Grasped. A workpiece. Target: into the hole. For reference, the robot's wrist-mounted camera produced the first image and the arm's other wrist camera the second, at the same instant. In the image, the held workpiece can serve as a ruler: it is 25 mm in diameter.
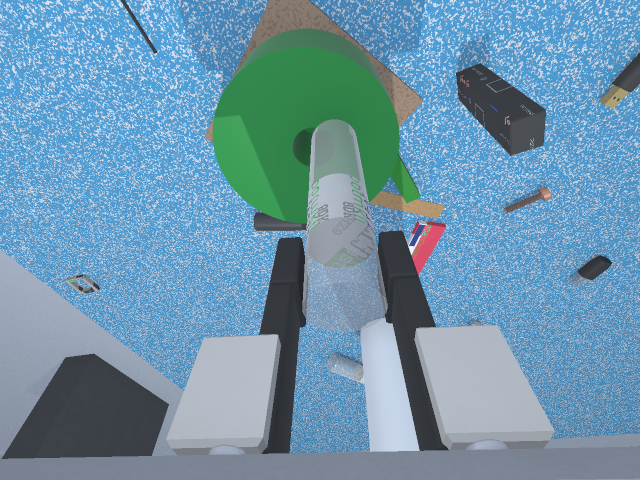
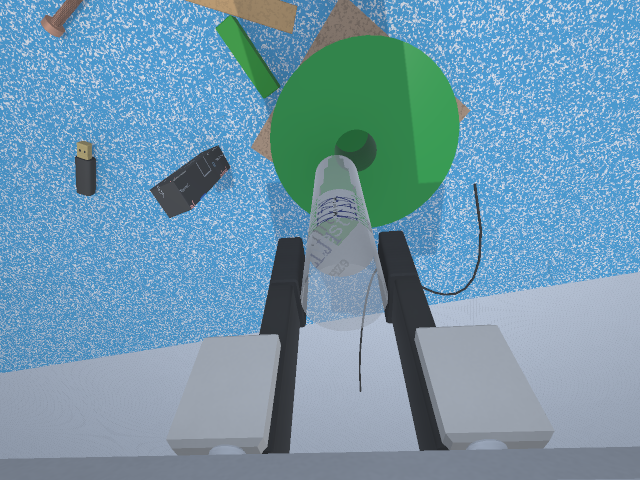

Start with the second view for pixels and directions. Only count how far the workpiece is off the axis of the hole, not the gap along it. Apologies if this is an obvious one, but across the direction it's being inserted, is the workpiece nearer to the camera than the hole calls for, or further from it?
further
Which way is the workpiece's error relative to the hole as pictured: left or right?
Left
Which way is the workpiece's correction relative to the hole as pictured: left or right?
Right
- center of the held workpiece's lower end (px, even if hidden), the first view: (333, 140)
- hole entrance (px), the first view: (313, 148)
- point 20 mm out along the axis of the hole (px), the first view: (313, 164)
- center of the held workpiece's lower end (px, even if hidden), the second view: (336, 175)
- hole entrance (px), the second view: (355, 151)
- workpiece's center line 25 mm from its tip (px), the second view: (337, 190)
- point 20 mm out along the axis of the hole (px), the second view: (358, 160)
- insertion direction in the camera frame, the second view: [0.03, -0.50, 0.87]
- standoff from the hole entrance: 13 mm
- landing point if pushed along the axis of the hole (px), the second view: (335, 168)
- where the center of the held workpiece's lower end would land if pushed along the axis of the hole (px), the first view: (333, 130)
